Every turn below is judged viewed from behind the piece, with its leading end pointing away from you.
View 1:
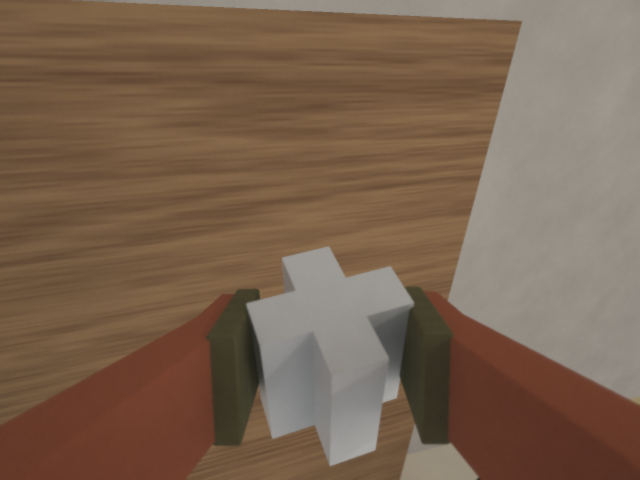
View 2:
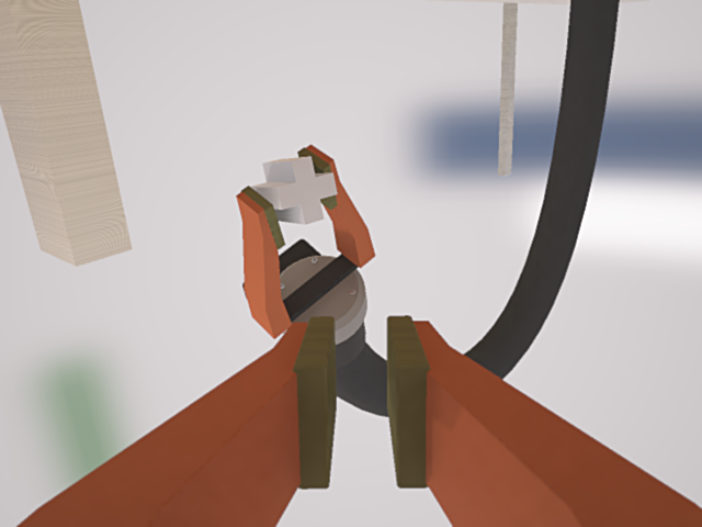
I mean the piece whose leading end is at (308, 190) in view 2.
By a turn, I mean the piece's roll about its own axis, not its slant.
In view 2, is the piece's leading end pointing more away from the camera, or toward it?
toward
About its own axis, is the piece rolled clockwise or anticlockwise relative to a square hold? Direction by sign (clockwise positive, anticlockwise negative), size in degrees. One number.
-19
